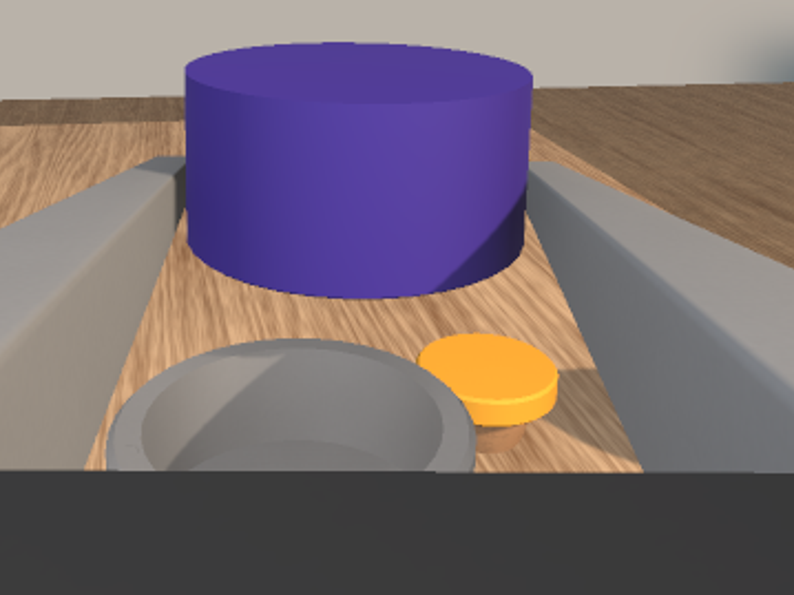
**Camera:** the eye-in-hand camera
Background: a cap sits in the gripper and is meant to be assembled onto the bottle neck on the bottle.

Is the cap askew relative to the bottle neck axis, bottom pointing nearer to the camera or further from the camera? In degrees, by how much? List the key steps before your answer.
Bottom at x=355, y=231
20 mm back along its center line: x=358, y=100
If it were straight, that would be at x=358, y=100
The difference has a component of 0.1 px further from the camera
At about 1.46 px/mm, that's 0.1 / 1.46 = 0.1 mm
Its tail end leans asin(0.1 / 20) = 0° that way
Final answer: 0 degrees
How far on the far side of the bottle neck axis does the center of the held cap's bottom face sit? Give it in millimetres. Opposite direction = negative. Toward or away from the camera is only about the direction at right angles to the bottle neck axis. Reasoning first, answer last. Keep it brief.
Bottom at x=355, y=231, bottle neck at x=294, y=418
Gap along the axis ≈ 15.1 mm
Pushed straight on, it lands at x=353, y=324
Its miss has a component of 93.3 px further from the camera
Scale that way ≈ 3.54 px/mm
Offset = 93.3 / 3.54 = 26.4 mm
Final answer: +26.4
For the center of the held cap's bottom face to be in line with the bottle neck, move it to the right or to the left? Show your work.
Bottom at x=355, y=231, bottle neck at x=294, y=418
Gap along the axis ≈ 15.1 mm
Pushed straight on, it lands at x=353, y=324
Its miss has a component of 57.1 px to the right
Scale that way ≈ 7.19 px/mm
Offset = 57.1 / 7.19 = 7.9 mm
Final answer: left
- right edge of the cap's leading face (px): x=520, y=232
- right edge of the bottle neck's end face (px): x=467, y=419
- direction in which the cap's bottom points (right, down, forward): [-0.02, 0.98, 0.18]
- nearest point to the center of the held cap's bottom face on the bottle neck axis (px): x=295, y=305
